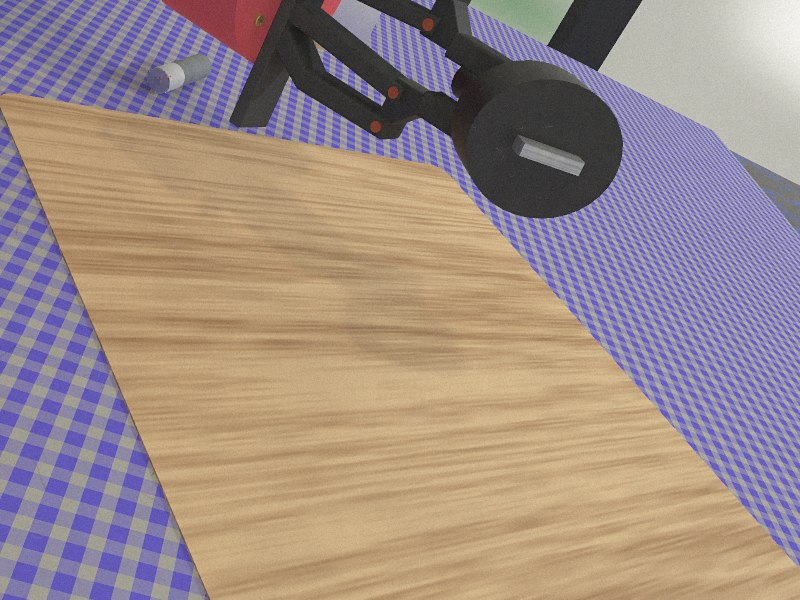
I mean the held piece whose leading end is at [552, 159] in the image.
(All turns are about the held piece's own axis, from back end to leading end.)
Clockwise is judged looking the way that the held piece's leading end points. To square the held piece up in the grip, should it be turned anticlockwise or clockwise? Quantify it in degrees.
anticlockwise, 6°
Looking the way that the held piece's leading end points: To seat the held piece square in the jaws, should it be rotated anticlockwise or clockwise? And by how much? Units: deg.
anticlockwise, 6°
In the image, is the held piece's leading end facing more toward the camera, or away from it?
toward
